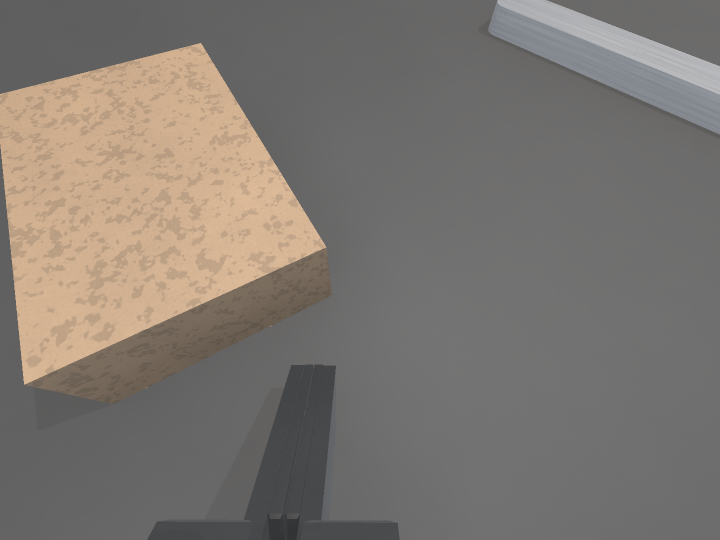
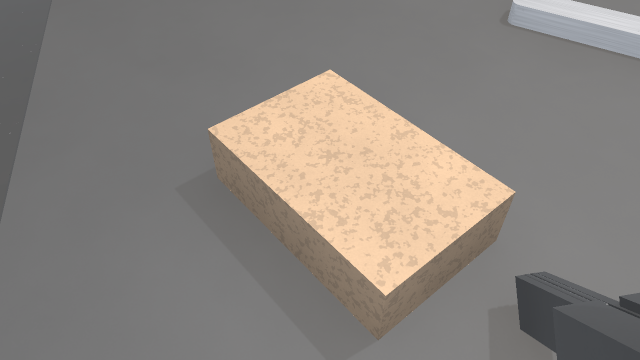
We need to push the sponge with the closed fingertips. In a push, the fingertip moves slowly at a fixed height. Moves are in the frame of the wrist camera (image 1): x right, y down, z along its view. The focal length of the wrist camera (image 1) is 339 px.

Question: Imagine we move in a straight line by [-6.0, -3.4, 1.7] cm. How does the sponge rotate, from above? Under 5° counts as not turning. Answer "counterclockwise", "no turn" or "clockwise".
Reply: clockwise
